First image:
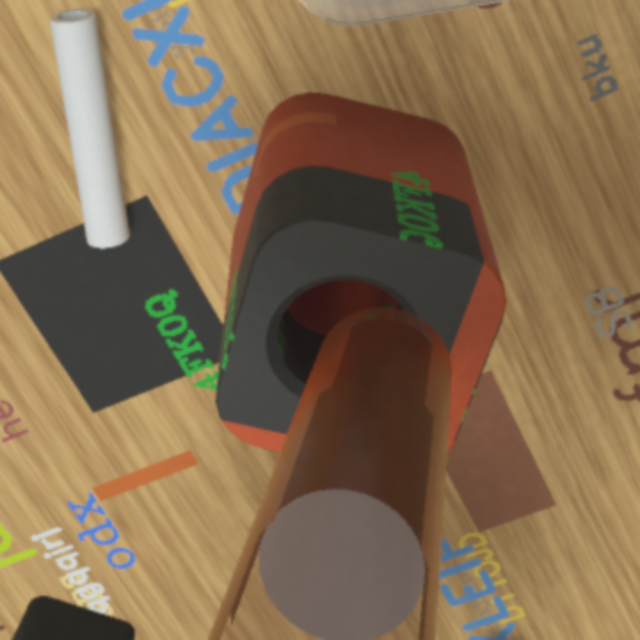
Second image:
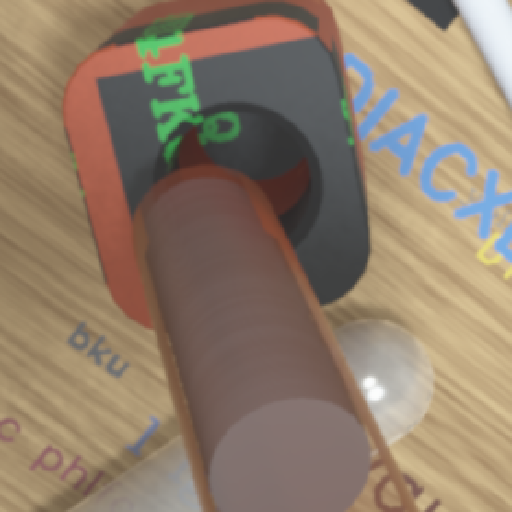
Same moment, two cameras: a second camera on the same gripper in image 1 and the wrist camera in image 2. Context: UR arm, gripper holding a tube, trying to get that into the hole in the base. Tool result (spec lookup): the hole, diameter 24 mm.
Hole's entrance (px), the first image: x=344, y=344
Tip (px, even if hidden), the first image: x=384, y=370
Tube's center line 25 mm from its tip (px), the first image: x=372, y=426
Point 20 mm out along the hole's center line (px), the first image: x=348, y=410
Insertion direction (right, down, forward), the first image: [0.03, -0.45, 0.89]
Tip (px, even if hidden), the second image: x=203, y=230
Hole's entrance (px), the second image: x=238, y=187
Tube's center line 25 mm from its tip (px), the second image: x=229, y=301
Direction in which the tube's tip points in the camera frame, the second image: [-0.25, -0.47, 0.85]
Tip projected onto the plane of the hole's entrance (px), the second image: x=208, y=212
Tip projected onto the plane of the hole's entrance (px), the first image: x=380, y=336
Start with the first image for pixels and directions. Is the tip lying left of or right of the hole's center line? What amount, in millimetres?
Right, 6.4 mm
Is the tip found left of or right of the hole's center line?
Right
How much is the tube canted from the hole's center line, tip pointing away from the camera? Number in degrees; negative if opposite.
15
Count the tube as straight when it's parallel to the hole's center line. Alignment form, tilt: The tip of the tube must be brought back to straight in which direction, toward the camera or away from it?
The tip must be brought back 15° toward the camera.
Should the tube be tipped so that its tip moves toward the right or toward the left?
Its tip should move toward the left.
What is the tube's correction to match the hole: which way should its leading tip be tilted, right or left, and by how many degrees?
Left, 7 degrees
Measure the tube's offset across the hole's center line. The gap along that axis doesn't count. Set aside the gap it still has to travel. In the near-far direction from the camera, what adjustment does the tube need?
Move it farther from the camera.
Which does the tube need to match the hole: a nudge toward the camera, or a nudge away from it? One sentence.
It needs a nudge away from the camera.
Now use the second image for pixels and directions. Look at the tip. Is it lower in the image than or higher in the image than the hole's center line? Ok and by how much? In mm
Lower, 4.3 mm
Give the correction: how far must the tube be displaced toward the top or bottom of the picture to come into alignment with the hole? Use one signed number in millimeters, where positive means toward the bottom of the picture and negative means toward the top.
-4.3 mm
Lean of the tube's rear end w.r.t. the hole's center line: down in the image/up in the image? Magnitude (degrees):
Down, 9°
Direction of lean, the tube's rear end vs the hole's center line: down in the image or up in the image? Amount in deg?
Down, 9°
